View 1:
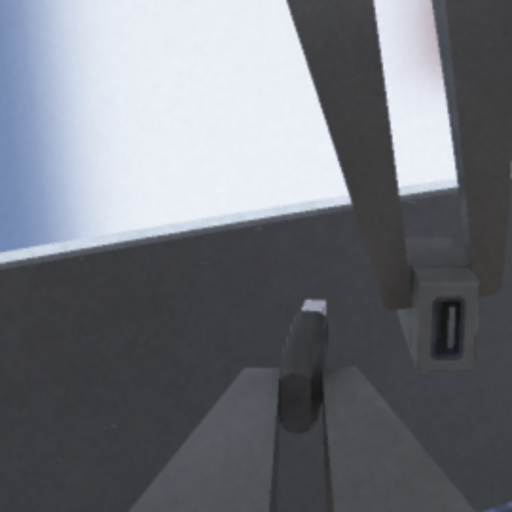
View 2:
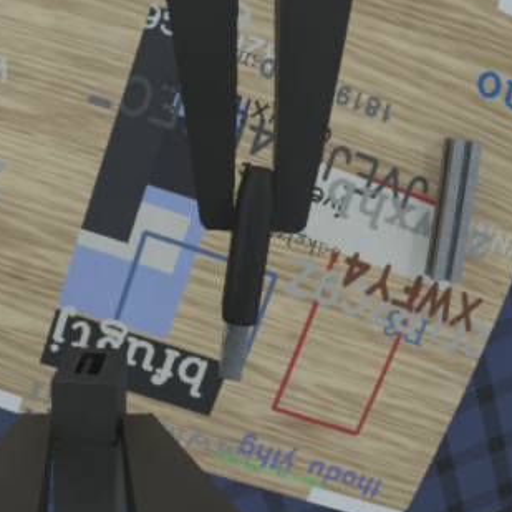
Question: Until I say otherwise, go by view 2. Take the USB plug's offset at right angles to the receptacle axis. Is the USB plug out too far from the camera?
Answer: No
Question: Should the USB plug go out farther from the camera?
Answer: Yes
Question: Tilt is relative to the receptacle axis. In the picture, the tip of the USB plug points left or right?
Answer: left
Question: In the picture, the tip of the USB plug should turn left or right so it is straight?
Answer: right
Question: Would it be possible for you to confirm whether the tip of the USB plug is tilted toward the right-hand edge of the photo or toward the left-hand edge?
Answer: It is tilted toward the left-hand edge.
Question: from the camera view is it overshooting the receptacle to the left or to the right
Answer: to the right
